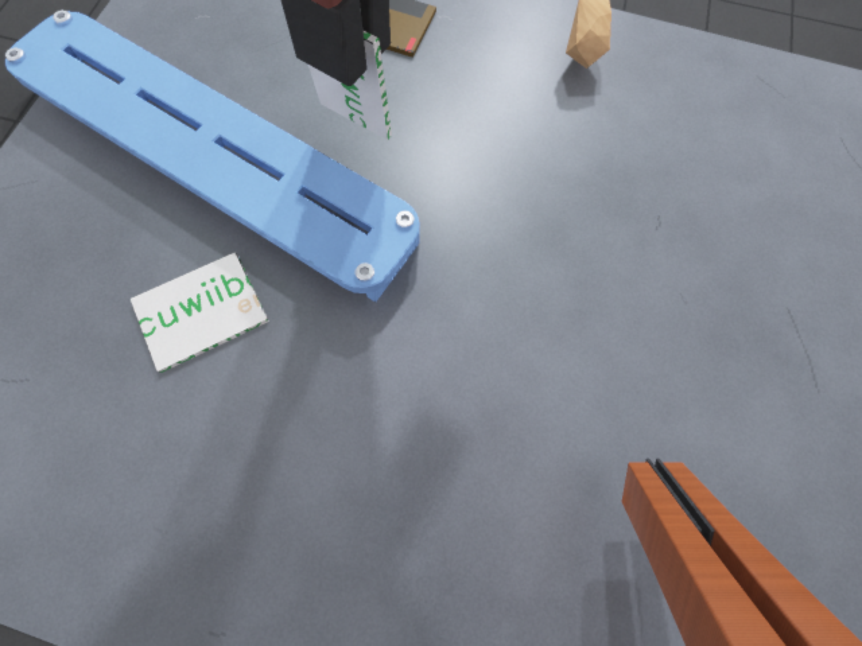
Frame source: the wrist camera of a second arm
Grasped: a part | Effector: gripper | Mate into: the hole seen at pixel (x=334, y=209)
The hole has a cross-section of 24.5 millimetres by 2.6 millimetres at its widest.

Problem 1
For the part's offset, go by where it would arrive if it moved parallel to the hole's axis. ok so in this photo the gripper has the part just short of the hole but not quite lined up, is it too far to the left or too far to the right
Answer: too far to the right

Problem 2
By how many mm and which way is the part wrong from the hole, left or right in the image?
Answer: 12.1 mm right

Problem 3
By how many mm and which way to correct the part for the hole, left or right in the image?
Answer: 12.1 mm left

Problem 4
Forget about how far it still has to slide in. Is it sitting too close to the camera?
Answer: No
